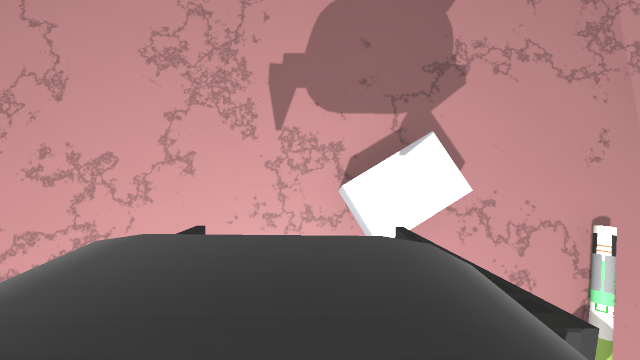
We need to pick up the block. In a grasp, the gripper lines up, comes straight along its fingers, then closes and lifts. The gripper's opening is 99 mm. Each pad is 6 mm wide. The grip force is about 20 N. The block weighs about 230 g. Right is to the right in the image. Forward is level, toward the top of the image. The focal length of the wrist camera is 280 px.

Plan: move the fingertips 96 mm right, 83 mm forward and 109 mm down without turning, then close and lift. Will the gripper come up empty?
Yes.

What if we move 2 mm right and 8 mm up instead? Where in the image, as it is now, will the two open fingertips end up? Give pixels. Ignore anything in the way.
(201, 231) and (402, 233)

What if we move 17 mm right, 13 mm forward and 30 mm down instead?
(252, 207) and (408, 208)

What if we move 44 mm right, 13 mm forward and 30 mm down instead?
(295, 206) and (452, 208)

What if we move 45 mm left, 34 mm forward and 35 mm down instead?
(160, 175) and (310, 176)

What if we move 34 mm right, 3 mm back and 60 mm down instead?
(285, 231) and (420, 232)

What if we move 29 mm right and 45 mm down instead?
(274, 227) and (420, 228)

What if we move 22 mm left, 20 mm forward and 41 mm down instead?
(199, 197) and (345, 198)

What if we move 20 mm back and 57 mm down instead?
(236, 254) and (375, 256)
